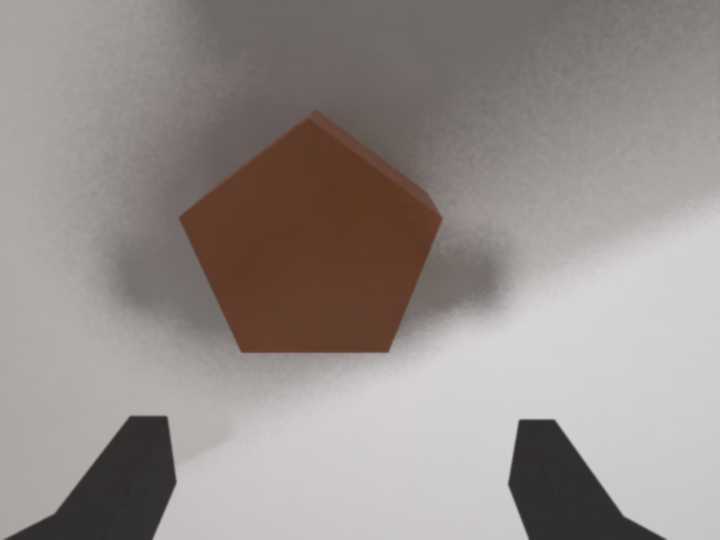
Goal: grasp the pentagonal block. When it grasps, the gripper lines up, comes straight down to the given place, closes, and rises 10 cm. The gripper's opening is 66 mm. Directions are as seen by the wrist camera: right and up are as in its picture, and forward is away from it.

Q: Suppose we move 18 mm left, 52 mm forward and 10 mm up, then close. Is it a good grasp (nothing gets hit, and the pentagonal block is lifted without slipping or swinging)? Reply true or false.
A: false
